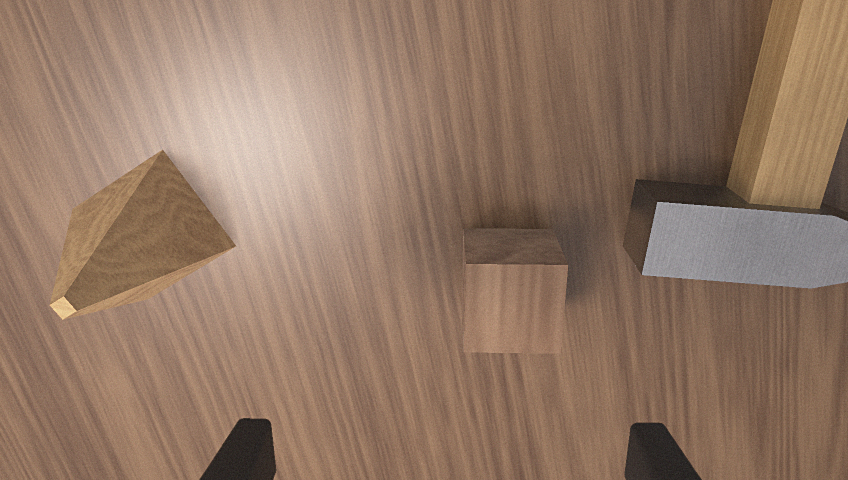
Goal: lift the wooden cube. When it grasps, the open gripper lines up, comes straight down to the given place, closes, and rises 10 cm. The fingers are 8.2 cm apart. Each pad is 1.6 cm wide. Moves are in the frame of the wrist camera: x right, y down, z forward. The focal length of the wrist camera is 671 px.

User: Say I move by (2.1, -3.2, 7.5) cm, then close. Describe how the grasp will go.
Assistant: It's held firmly, and lifts cleanly.
